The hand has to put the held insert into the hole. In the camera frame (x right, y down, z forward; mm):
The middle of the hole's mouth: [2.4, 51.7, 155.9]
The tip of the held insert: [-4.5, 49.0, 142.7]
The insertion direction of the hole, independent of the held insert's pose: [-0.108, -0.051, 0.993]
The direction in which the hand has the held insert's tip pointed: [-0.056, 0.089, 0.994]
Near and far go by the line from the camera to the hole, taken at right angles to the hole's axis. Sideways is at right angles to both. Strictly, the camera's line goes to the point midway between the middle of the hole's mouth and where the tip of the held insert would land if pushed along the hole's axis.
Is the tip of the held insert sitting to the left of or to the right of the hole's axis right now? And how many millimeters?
7.2 mm left

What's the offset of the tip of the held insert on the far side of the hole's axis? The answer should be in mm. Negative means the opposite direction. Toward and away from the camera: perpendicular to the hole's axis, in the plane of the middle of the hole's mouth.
-5.3

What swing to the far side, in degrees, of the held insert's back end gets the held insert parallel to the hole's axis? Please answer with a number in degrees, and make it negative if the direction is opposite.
9

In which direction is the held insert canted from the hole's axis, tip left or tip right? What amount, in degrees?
1° right
